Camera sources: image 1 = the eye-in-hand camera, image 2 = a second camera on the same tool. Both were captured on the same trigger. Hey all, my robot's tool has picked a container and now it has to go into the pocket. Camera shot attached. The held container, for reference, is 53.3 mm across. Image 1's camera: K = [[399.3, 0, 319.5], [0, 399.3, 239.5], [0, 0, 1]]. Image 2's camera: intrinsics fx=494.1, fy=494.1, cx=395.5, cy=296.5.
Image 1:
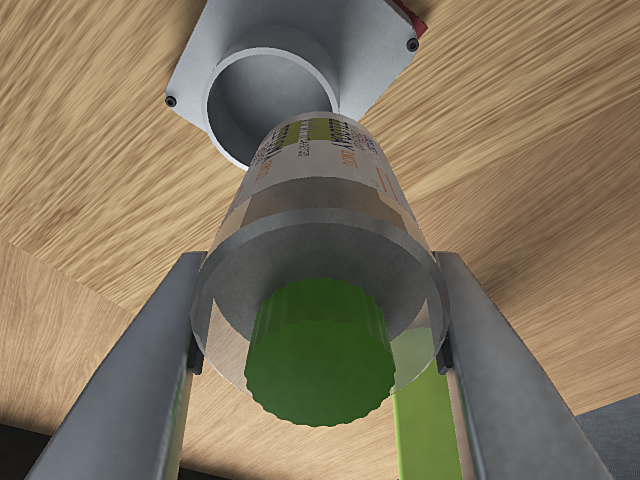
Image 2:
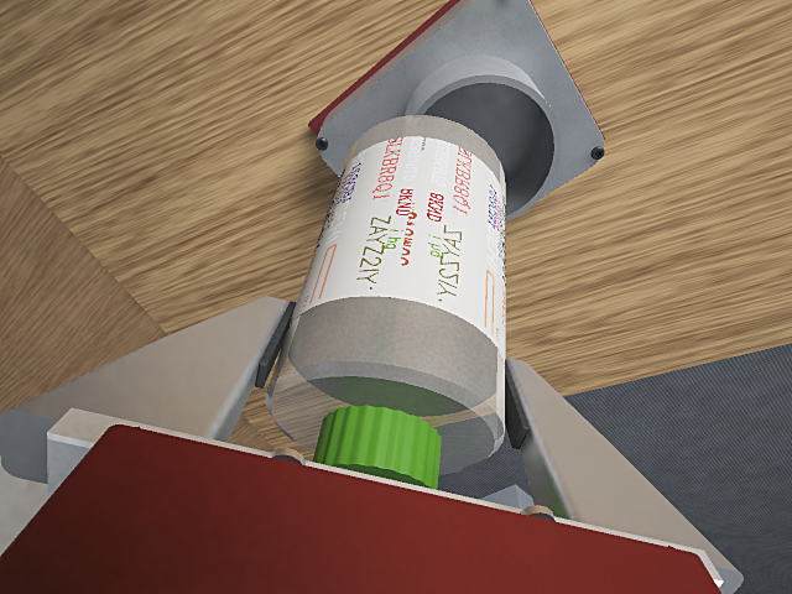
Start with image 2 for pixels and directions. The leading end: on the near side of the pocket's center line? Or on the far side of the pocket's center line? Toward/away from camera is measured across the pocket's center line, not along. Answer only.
Near side
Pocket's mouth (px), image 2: [480, 159]
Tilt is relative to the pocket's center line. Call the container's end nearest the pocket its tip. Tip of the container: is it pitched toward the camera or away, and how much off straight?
Toward, 12°
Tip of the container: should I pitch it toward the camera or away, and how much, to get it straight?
Away, 12°
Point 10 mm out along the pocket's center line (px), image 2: [482, 168]
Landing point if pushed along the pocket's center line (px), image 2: [422, 137]
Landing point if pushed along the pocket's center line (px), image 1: [324, 125]
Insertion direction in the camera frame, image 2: [0.03, -0.61, 0.79]
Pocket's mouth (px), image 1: [270, 120]
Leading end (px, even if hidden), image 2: [423, 185]
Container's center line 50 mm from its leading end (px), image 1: [320, 241]
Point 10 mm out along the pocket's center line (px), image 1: [267, 130]
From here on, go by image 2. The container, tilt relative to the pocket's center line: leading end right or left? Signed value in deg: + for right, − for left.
9
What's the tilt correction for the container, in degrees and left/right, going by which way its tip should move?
9° left
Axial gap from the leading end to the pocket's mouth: 44.9 mm
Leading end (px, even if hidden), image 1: [320, 179]
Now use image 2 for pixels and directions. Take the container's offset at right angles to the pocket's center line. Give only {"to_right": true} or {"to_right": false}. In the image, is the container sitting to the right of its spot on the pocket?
{"to_right": false}
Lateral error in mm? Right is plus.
-21.8 mm
